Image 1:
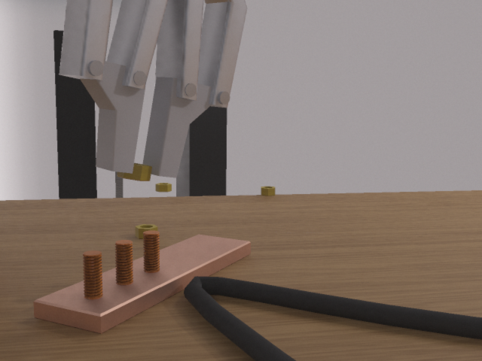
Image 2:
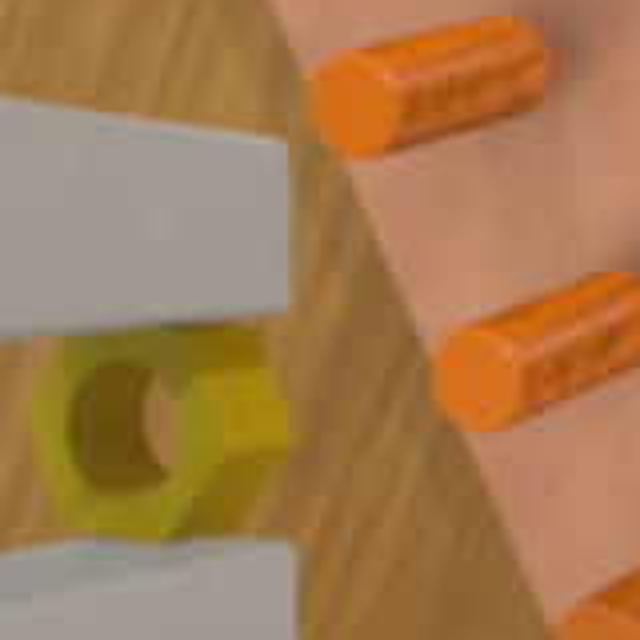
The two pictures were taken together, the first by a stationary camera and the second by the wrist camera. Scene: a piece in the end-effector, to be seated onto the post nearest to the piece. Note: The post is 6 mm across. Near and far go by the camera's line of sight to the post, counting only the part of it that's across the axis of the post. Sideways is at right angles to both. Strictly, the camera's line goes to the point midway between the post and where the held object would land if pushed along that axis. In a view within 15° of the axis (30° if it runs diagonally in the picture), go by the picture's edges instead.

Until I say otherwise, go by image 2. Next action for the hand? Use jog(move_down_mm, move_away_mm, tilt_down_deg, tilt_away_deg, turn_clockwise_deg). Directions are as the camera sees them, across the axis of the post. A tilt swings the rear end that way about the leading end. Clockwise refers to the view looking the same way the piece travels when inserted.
jog(3.6, 1.6, 9, 5, 0)
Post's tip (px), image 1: (123, 241)
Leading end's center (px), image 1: (133, 178)
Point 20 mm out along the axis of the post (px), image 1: (122, 182)
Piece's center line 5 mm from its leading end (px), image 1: (135, 164)
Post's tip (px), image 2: (474, 382)
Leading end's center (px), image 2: (199, 418)
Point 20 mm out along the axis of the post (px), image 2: (220, 493)
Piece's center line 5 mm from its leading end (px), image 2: (124, 429)
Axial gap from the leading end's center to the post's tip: 21.0 mm
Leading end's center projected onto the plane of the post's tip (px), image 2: (470, 310)
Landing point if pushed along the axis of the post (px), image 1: (134, 240)

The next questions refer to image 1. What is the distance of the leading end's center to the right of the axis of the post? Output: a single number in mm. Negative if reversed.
+3.5
